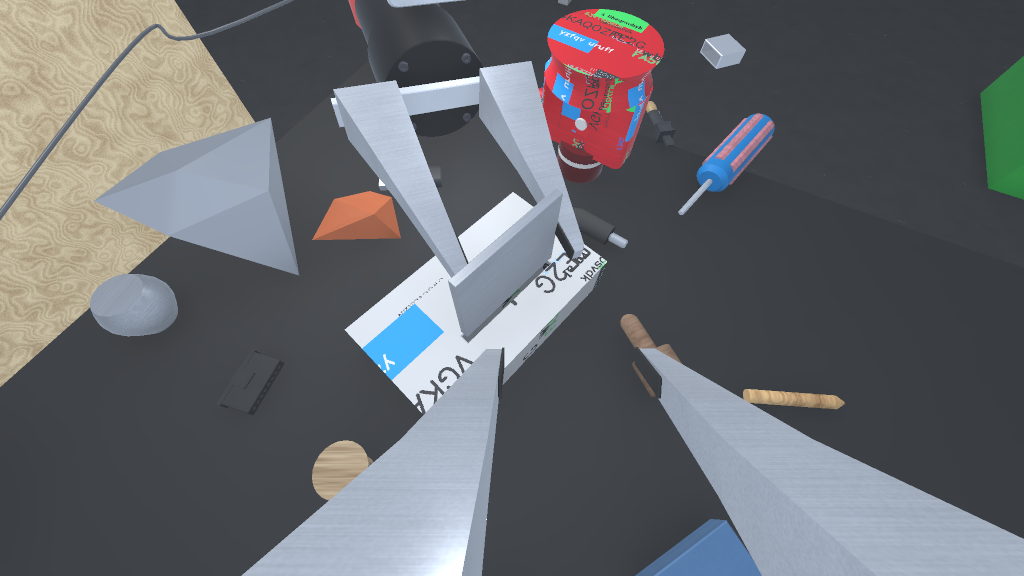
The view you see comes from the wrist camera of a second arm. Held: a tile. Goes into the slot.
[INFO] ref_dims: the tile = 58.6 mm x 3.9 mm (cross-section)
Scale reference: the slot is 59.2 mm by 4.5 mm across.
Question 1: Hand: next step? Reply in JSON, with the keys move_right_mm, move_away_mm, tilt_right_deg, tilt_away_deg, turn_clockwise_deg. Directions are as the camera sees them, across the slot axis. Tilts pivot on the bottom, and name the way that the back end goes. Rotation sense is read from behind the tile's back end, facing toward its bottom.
{"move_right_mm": 0.0, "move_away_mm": 0.2, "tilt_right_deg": 0, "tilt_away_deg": 0, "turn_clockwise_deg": 0}
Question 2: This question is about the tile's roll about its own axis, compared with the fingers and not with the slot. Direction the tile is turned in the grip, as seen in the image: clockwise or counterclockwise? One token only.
counterclockwise
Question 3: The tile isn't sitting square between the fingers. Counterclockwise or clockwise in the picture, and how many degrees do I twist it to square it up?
Clockwise, 24.9°
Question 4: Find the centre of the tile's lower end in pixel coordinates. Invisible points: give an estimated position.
(508, 292)
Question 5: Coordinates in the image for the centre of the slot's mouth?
(508, 297)
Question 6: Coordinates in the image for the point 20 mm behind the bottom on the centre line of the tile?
(508, 272)
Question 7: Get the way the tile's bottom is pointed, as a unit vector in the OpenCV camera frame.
[-0.02, 0.49, 0.87]
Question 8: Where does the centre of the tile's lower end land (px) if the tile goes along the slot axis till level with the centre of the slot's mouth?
(508, 298)
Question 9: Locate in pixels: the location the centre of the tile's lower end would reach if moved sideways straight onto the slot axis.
(508, 292)
